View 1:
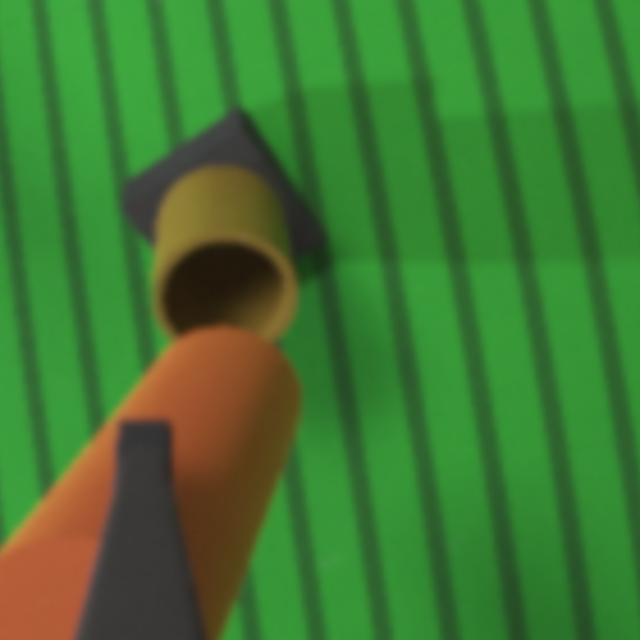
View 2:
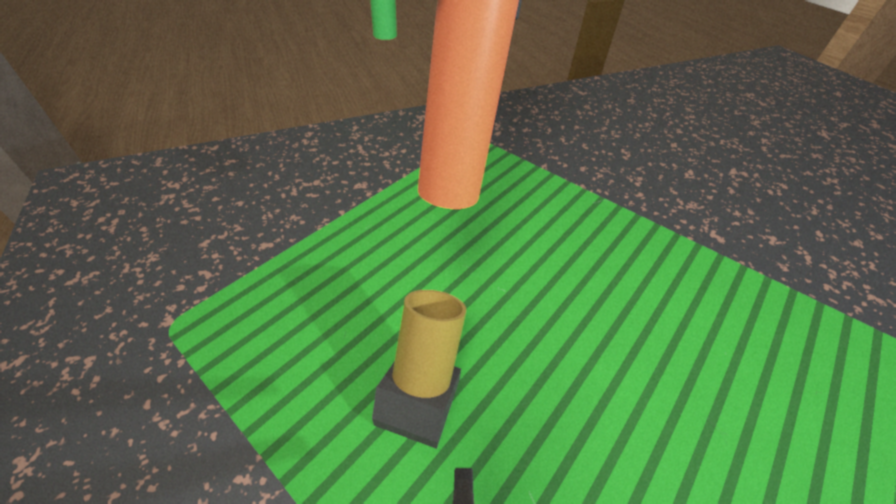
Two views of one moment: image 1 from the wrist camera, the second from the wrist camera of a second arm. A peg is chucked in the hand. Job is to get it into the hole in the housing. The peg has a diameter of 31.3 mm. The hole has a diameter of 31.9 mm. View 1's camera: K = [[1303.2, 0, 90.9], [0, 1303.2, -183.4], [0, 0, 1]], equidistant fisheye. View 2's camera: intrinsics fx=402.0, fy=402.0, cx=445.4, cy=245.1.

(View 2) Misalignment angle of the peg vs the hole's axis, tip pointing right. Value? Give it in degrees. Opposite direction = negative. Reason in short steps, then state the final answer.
Tip at (448, 192)
50 mm back along its center line: (463, 92)
If it were straight, that would be at (467, 89)
The difference has a component of 2.9 px left
At about 2.2 px/mm, that's 2.9 / 2.2 = 1.3 mm
Its tail end leans asin(1.3 / 50) = 1° that way, so its tip points right
Answer: 1
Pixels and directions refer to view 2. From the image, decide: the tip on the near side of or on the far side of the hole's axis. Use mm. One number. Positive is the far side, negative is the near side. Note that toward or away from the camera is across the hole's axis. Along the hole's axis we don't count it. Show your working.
View 2: tip at (448, 192), hole at (435, 304)
View 1: tip at (224, 401), hole at (224, 297)
Let g be the gap along the axis, d the offset away from view 2's camera, and s the offset to the right in view 2
s ≈ -4.6 mm
In view 2 it looks 56.6 mm out along the axis: 0.88 g + 0.47 d + 0.01 s = 56.6
In view 1 it looks -0.6 mm across the axis (right is positive): 0.71 d - 0.71 s = -0.6
Solving: g = 67.3 mm, d = -5.4 mm
Answer: -5.4
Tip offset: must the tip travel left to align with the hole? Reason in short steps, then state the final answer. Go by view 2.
Tip at (448, 192), hole at (435, 304)
Gap along the axis ≈ 67.2 mm
Pushed straight in, it lands at (426, 307)
Its miss has a component of 8.0 px left
Scale that way ≈ 1.74 px/mm
Offset = 8.0 / 1.74 = 4.6 mm
Answer: no
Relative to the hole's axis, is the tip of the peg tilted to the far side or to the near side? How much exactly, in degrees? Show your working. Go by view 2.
If it were straight, the peg would be seen about 78° from end-on
It's seen about 63° from end-on
Its tail end leans 78 - 63 = 15° to the near side, so its tip points to the far side
Answer: 15° to the far side
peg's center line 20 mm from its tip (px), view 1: (207, 432)
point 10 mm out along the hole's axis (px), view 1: (225, 314)
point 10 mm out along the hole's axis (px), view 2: (438, 289)
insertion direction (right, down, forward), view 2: [-0.18, 0.92, 0.34]
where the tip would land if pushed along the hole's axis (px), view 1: (221, 272)
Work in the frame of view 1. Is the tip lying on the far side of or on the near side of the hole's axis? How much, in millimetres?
7.1 mm to the near side
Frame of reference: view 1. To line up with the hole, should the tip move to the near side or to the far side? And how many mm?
7.1 mm to the far side
